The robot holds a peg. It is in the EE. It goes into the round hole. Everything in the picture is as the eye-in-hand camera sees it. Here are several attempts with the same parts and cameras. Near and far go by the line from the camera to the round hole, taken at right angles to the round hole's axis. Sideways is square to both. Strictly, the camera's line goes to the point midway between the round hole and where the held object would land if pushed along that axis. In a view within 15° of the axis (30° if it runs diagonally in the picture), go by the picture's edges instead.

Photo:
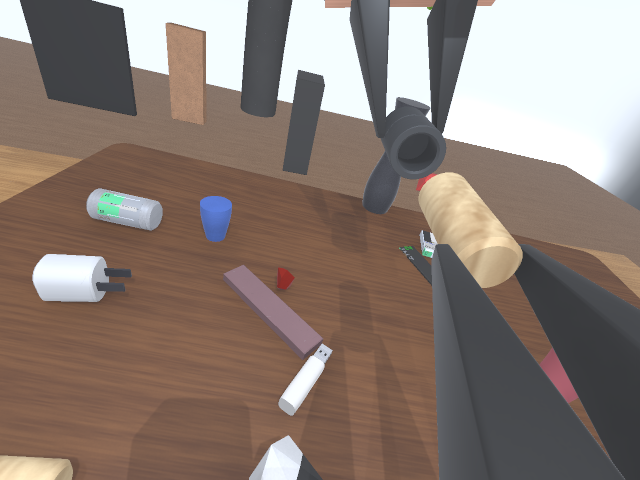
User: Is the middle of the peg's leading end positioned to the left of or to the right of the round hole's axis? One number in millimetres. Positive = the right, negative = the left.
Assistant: 0.0
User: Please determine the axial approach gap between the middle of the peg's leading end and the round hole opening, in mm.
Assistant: 47.8 mm

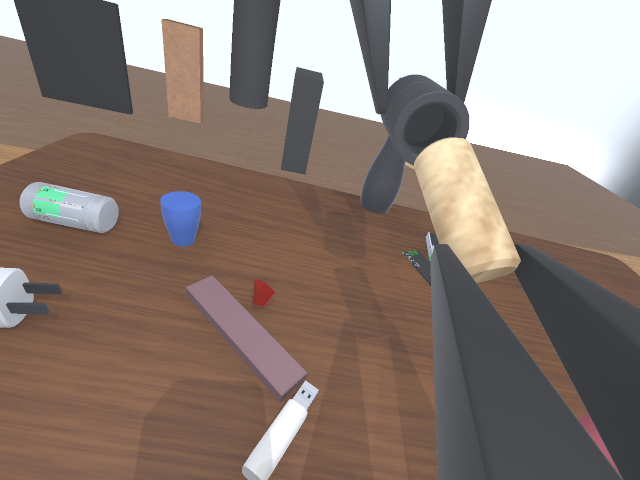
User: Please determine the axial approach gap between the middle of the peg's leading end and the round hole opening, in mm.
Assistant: 15.9 mm

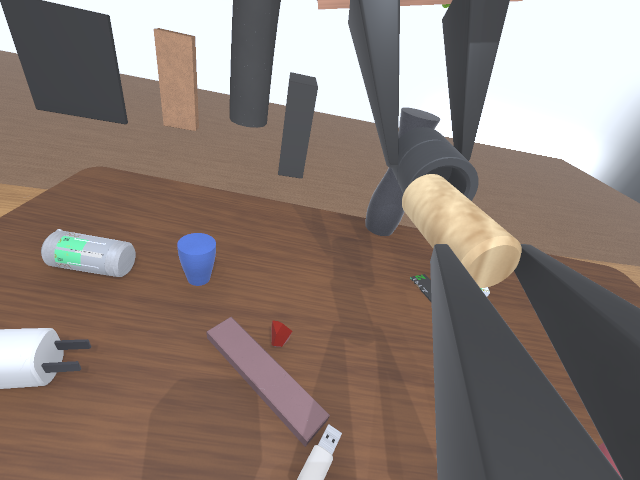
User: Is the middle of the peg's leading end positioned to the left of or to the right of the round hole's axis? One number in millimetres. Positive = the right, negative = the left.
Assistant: -7.7
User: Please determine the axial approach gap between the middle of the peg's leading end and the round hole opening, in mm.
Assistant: 2.1 mm

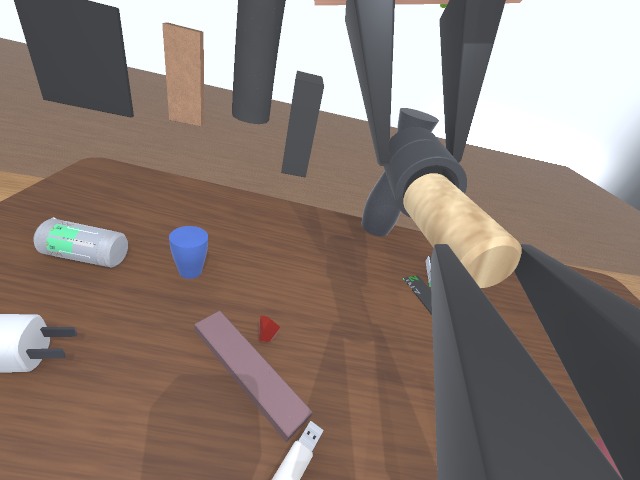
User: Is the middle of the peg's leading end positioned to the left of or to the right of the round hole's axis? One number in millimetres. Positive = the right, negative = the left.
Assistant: -2.7
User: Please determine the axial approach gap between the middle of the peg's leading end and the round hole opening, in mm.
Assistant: 1.7 mm

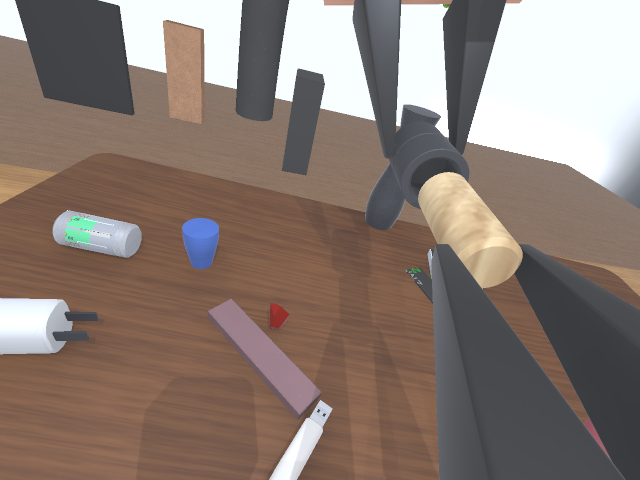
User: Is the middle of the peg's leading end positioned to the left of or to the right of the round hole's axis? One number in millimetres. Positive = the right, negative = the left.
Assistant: 0.0
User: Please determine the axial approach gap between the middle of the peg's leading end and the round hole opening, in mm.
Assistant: 11.5 mm

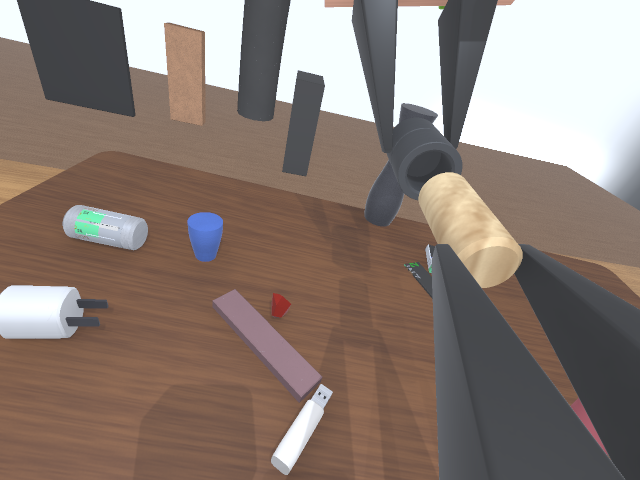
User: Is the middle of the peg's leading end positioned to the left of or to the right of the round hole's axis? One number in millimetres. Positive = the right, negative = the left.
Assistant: 0.0
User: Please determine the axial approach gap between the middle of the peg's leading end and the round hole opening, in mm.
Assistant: 21.2 mm
